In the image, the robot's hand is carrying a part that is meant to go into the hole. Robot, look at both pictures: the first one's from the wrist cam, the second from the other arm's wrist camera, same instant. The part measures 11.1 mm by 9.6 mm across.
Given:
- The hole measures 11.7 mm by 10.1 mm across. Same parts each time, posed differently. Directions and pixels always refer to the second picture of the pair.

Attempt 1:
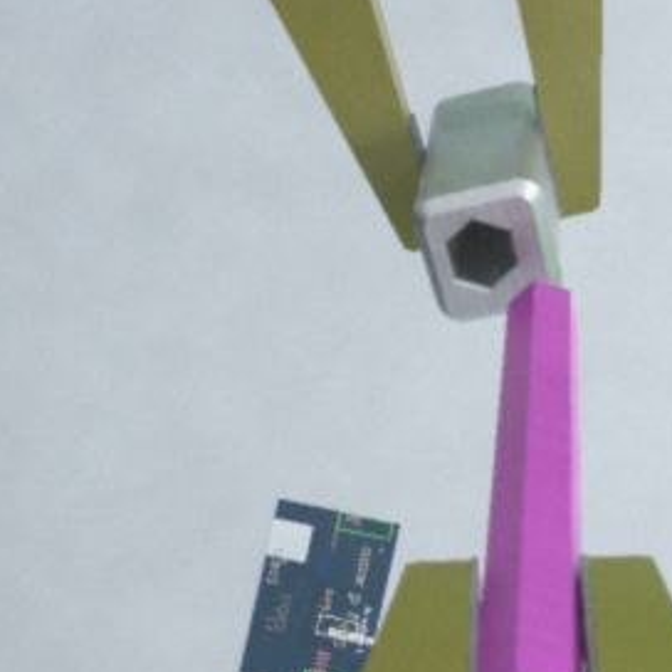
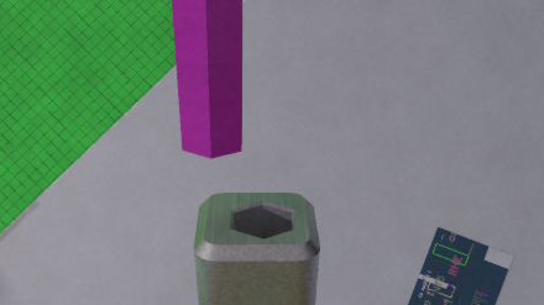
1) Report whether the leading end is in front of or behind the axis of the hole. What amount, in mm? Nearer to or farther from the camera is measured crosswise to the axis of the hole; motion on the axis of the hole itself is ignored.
Behind, 6.6 mm
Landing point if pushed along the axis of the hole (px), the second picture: [215, 201]

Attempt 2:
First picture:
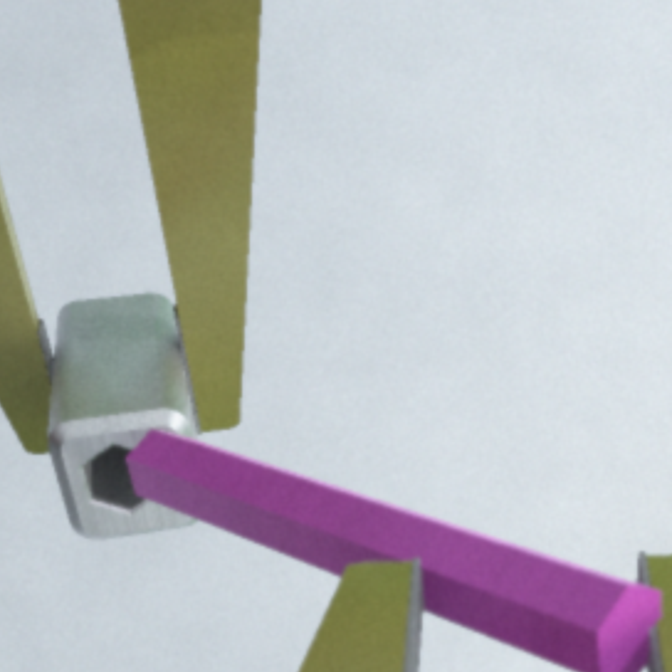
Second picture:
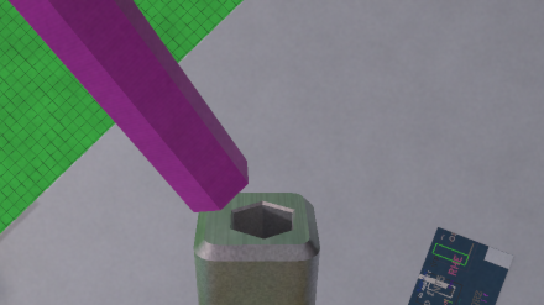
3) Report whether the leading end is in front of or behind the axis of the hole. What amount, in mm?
In front, 6.5 mm
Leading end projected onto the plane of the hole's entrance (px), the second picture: [222, 240]

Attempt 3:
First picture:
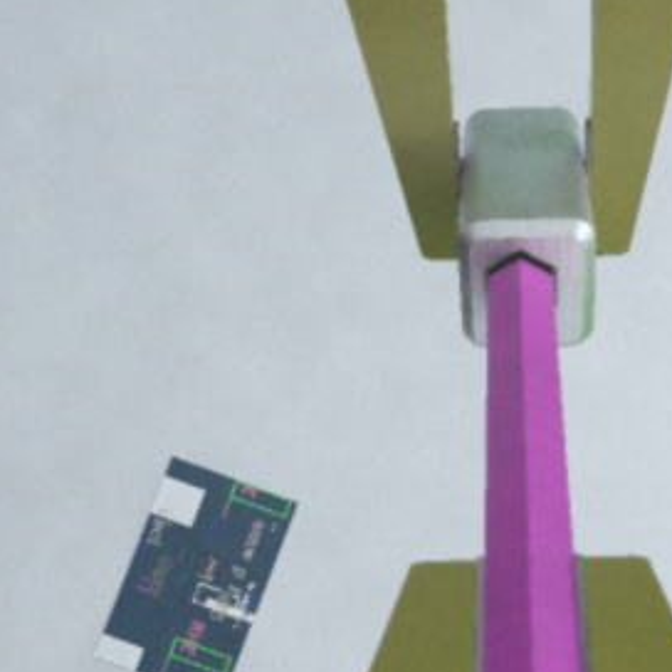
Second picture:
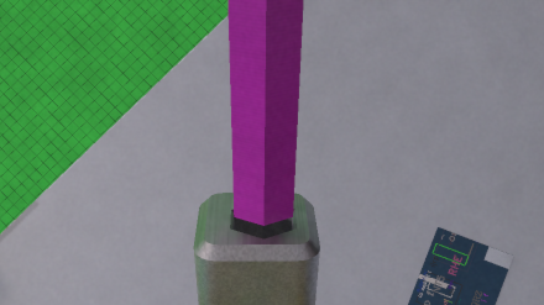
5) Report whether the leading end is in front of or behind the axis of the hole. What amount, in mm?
0.0 mm
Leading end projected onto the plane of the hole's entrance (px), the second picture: [263, 219]

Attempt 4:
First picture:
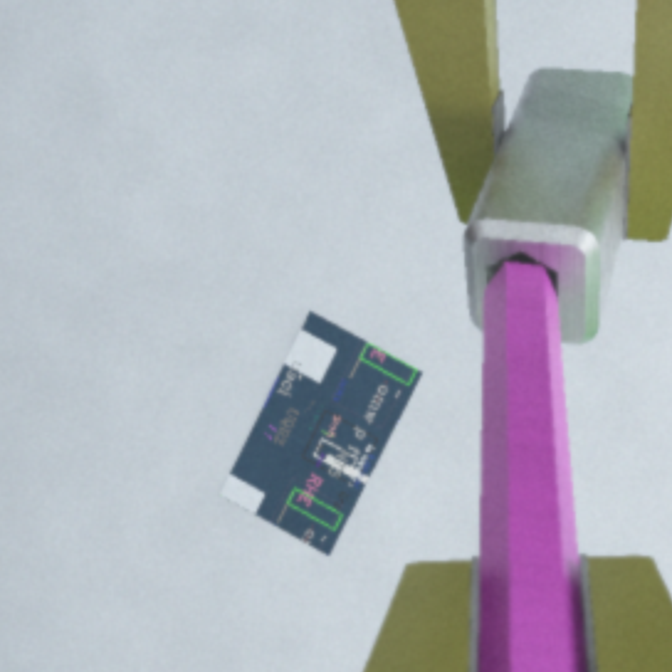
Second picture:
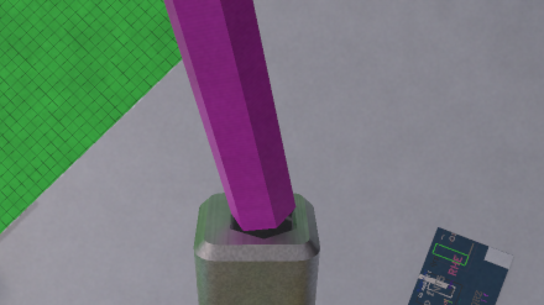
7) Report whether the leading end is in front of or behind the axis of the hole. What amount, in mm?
Behind, 0.1 mm
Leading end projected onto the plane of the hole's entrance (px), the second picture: [263, 218]
